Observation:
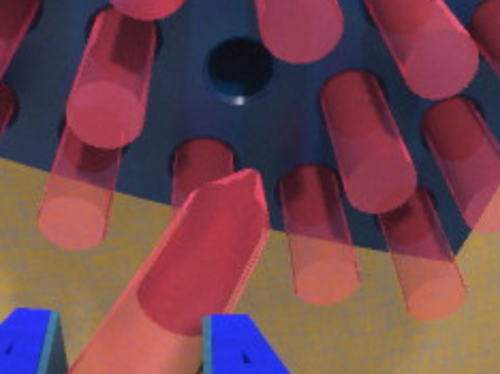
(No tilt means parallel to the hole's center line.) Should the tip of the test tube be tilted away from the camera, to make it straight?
No

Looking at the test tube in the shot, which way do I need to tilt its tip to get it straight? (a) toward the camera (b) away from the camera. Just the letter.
a

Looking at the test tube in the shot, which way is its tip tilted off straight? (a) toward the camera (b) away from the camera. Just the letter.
b

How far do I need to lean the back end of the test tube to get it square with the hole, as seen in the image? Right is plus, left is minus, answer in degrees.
20°

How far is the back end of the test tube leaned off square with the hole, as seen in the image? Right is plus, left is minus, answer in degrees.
-20°
